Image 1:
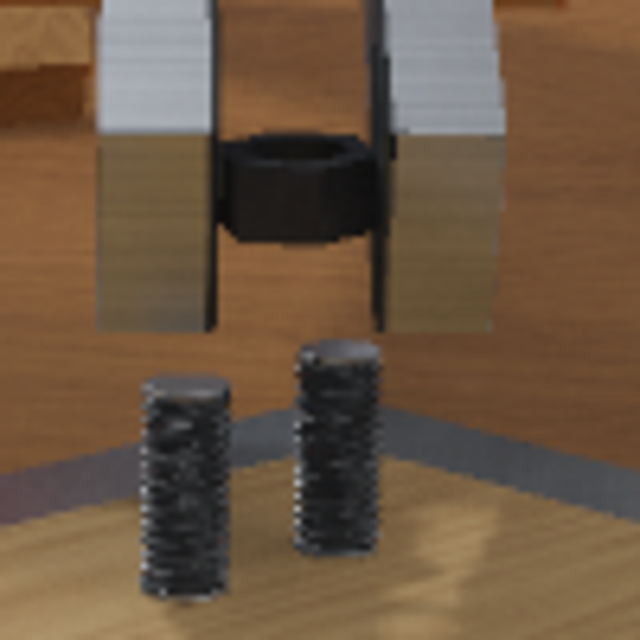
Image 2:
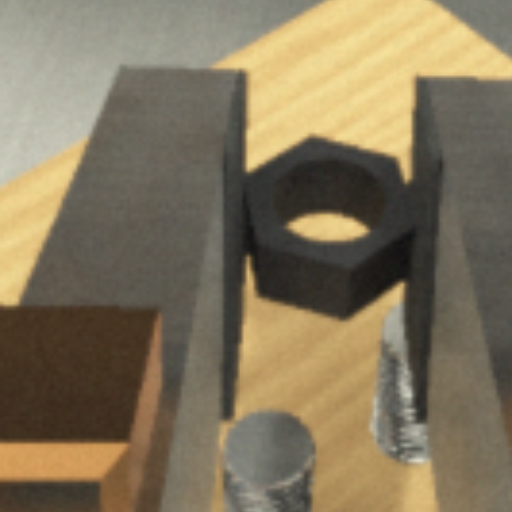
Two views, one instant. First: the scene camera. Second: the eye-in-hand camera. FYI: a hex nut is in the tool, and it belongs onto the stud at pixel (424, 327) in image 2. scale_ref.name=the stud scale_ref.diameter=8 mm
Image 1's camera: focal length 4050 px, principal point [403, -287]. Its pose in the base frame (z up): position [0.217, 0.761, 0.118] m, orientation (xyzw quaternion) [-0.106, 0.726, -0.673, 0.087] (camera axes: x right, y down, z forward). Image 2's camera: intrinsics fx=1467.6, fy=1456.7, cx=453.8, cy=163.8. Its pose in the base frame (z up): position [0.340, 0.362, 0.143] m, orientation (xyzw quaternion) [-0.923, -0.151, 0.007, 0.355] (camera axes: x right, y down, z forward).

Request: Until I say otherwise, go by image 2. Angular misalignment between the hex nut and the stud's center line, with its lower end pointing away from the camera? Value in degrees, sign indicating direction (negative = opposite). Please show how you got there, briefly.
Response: If it were straight, the hex nut would be seen about 38° from end-on
It's seen about 41° from end-on
Its top leans 41 - 38 = 3° farther from the camera, so its lower end points closer to the camera
Answer: -3
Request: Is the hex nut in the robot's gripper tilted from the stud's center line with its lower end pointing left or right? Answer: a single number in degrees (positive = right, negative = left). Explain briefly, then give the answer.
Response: Lower end at [326, 254]
10 mm back along its center line: [332, 170]
If it were straight, that would be at [330, 176]
The difference has a component of 1.2 px right
At about 12.98 px/mm, that's 1.2 / 12.98 = 0.1 mm
Its top leans asin(0.1 / 10) = 1° that way, so its lower end points left
Answer: -1
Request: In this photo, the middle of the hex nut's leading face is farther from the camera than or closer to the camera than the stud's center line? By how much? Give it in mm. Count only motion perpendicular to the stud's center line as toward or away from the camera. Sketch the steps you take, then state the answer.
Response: Image 2: lower end at [326, 254], stud at [424, 327]
Image 1: lower end at [296, 226], stud at [187, 383]
Let g be the gap along the axis, d the offset away from image 2's camera, and s the offset to the right in image 2
s ≈ -9.0 mm
In image 2 it looks 4.9 mm out along the axis: 0.57 g + 0.82 d + 0.05 s = 4.9
In image 1 it looks 13.4 mm out along the axis: 0.97 g - 0.24 d + 0.02 s = 13.4
Solving: g = 13.3 mm, d = -2.7 mm
Answer: 2.7 mm closer
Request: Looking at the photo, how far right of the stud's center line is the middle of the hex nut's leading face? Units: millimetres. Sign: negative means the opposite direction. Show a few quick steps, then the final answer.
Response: Lower end at [326, 254], stud at [424, 327]
Gap along the axis ≈ 13.2 mm
Pushed straight on, it lands at [322, 344]
Its miss has a component of 100.7 px left
Scale that way ≈ 11.16 px/mm
Offset = 100.7 / 11.16 = 9.0 mm
Answer: -9.0
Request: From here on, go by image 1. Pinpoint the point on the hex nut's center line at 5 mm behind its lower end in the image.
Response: [296, 169]
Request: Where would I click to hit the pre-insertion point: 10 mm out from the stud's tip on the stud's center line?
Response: [188, 268]
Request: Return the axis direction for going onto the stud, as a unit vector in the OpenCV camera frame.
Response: [-0.02, 1.00, 0.08]
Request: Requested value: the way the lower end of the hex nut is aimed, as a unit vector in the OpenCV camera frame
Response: [-0.01, 0.99, 0.13]
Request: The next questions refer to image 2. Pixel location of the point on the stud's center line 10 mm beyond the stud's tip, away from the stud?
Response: [434, 261]
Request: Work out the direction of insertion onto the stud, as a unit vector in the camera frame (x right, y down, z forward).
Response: [-0.09, 0.66, 0.75]
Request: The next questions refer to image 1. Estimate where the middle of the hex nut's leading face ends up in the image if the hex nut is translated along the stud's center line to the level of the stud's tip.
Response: [294, 377]
